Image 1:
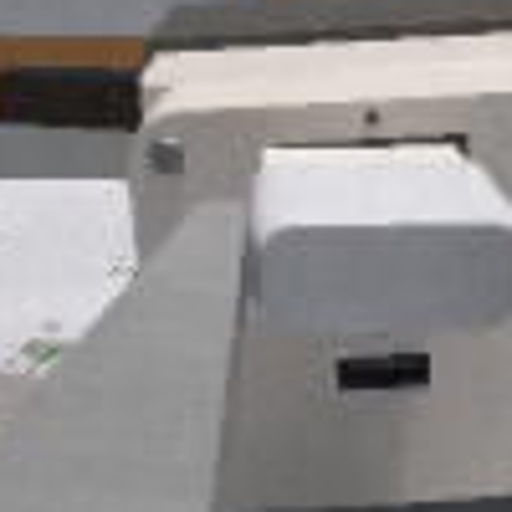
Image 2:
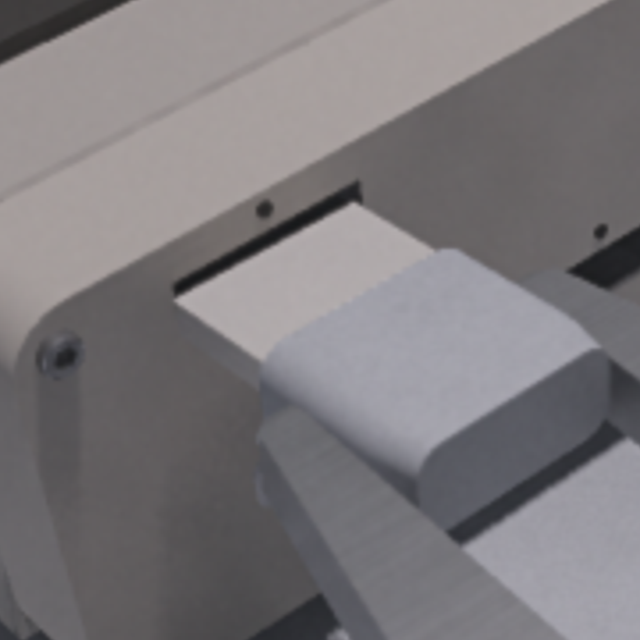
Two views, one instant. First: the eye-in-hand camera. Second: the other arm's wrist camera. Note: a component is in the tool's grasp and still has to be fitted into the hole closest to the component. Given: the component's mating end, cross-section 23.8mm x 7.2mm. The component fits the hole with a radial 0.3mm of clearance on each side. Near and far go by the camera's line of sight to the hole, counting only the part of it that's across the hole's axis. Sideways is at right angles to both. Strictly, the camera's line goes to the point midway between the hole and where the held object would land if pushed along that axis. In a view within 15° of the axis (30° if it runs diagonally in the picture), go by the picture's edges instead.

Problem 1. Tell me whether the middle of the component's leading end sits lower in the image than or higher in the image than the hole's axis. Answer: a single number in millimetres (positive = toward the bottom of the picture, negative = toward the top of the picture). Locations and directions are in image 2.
+1.8

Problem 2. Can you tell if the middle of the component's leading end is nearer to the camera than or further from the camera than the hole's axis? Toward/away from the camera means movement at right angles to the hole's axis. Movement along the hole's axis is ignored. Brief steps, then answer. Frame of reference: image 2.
Image 2: leading end at (268, 277), hole at (272, 259)
Image 1: leading end at (359, 175), hole at (374, 168)
Let g be the gap along the axis, d the offset away from image 2's camera, and s the offset downward in image 2
s ≈ 1.8 mm
In image 2 it looks 0.8 mm out along the axis: 0.73 g + 0.68 d = 0.8
In image 1 it looks 0.5 mm out along the axis: 0.28 g + 0.87 d + 0.41 s = 0.5
Solving: g = 1.9 mm, d = -0.9 mm
Answer: Nearer

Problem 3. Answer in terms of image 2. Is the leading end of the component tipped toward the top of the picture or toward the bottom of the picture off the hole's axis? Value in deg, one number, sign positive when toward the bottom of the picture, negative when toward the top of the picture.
+3

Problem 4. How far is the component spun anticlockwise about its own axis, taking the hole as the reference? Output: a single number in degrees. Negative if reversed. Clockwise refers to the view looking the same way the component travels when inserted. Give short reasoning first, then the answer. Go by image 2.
Across its leading end, its midline runs from (176, 327) to (355, 229)
Matched to the hole, that would run from (177, 333) to (354, 224)
So it's rolled about 3° clockwise
Answer: -3
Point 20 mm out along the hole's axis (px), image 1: (383, 218)
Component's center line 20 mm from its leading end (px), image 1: (374, 222)
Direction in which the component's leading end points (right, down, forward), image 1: [-0.04, -0.15, 0.99]
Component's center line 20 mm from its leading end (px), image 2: (394, 359)
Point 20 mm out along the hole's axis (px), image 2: (391, 346)
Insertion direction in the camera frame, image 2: [-0.63, -0.47, 0.62]
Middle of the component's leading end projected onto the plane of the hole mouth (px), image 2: (257, 269)
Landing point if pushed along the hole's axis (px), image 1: (358, 171)
